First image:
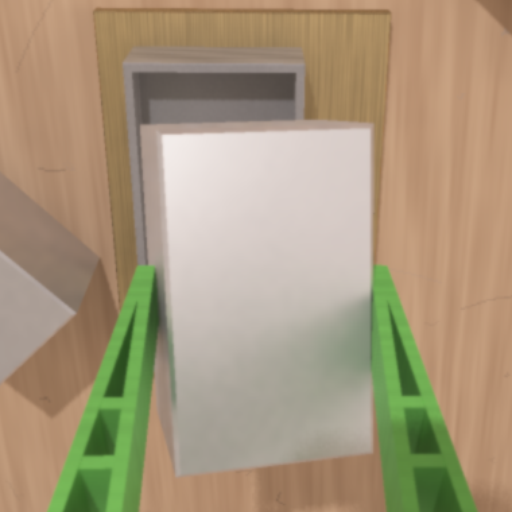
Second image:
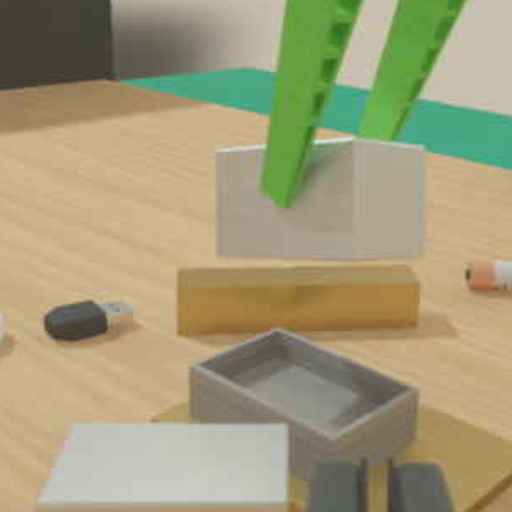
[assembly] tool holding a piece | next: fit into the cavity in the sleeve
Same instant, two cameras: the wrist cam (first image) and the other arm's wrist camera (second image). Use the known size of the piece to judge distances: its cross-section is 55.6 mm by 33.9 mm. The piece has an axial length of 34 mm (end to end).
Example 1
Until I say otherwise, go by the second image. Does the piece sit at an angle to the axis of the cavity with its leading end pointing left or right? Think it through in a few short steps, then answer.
Leading end at (319, 258)
30 mm back along its center line: (319, 160)
If it were straight, that would be at (323, 163)
The difference has a component of 4.0 px left
At about 3.33 px/mm, that's 4.0 / 3.33 = 1.2 mm
Its tail end leans asin(1.2 / 30) = 2° that way, so its leading end points right
=> right

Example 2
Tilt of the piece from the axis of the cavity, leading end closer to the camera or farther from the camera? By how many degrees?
closer, 19 deg

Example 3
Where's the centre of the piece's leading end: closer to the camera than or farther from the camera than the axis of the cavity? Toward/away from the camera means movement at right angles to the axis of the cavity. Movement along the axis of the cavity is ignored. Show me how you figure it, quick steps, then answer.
The second image: leading end at (319, 258), cavity at (302, 376)
The first image: leading end at (235, 266), cavity at (217, 196)
Let g be the gap along the axis, d the offset away from the second image's camera, and s the offset to the right in the second image
s ≈ 3.6 mm
In the second image it looks 35.6 mm out along the axis: 0.88 g + 0.48 d = 35.6
In the first image it looks 13.1 mm out along the axis: 0.36 g - 0.72 d + 0.59 s = 13.1
Solving: g = 38.3 mm, d = 3.9 mm
=> farther
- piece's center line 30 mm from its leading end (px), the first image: (268, 299)
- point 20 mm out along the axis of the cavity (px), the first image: (213, 229)
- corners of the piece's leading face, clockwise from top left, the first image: (143, 128), (312, 123), (316, 388), (160, 404)
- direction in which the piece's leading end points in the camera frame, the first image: [-0.24, -0.22, 0.95]
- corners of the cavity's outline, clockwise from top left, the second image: (197, 364), (278, 330), (410, 388), (333, 434)
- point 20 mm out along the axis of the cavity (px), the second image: (304, 318)
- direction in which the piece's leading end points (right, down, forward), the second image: [0.00, 1.00, -0.01]
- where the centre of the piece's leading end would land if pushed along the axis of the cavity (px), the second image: (314, 370)
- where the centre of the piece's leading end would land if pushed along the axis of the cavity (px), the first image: (239, 196)
